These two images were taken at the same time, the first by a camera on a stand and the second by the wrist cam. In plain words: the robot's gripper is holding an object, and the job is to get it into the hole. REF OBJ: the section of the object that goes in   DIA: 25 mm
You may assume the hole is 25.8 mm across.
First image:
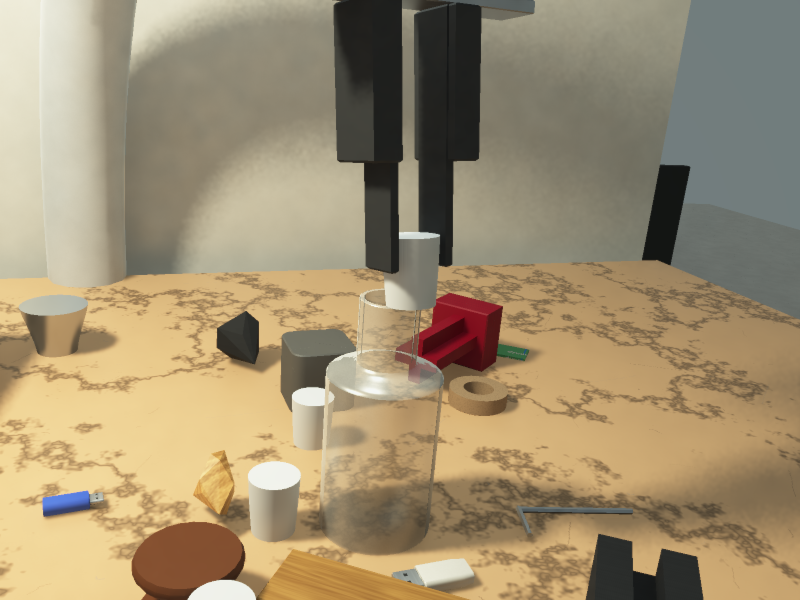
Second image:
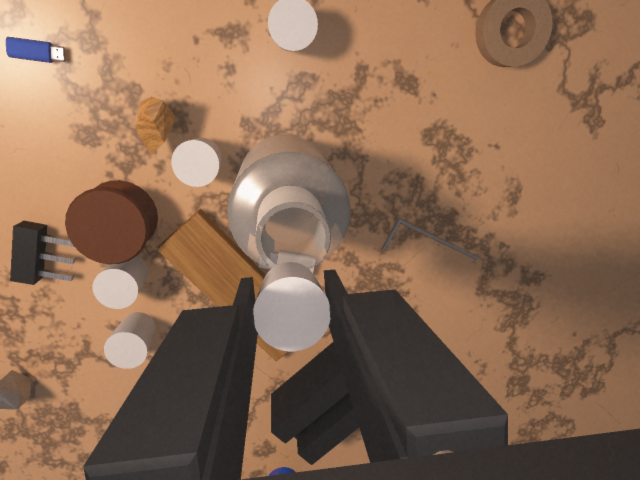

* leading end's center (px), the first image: [410, 304]
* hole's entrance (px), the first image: [390, 298]
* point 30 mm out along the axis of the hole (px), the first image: [395, 237]
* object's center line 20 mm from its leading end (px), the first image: [410, 261]
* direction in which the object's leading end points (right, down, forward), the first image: [0.01, 0.98, 0.21]
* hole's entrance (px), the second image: [293, 238]
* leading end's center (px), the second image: [289, 289]
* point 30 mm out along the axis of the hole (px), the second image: [297, 265]
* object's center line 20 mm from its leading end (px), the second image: [291, 304]
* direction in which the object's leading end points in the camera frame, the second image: [-0.09, -0.18, 0.98]
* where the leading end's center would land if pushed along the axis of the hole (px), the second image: [289, 286]
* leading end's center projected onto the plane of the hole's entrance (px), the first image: [410, 312]
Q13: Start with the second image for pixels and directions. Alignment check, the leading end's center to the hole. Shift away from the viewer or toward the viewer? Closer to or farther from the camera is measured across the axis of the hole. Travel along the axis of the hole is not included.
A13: toward
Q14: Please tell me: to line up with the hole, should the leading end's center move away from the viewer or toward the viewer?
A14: toward
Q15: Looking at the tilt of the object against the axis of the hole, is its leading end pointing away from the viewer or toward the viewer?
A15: away
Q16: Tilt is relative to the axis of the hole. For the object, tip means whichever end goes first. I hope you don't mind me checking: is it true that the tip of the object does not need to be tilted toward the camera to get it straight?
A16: No
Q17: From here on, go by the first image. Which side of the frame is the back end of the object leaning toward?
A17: Left
